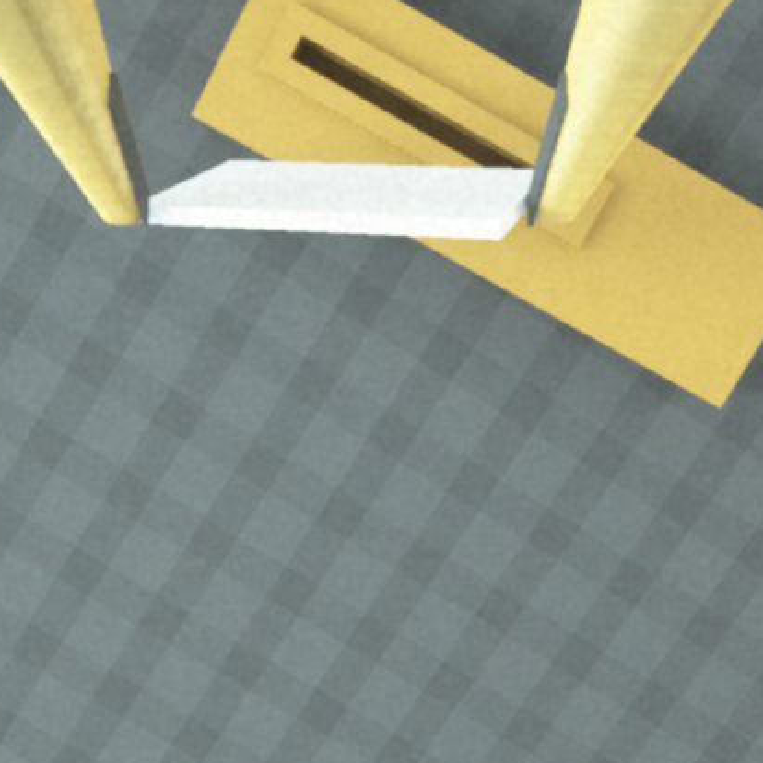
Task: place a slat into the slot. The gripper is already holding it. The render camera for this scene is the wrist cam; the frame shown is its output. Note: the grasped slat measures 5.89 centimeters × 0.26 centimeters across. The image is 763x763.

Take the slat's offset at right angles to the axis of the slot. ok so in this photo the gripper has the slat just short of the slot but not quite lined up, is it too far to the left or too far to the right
too far to the left

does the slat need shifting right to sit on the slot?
yes

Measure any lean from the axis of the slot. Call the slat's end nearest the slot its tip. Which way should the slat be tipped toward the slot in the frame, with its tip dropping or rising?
dropping

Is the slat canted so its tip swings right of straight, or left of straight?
Right

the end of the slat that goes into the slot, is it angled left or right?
right

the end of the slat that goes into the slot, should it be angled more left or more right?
left

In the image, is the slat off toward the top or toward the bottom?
Bottom

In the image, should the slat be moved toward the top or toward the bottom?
Top

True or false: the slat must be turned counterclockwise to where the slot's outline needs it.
False

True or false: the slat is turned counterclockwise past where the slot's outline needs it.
True

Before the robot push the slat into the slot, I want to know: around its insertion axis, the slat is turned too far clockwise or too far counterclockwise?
Too far counterclockwise
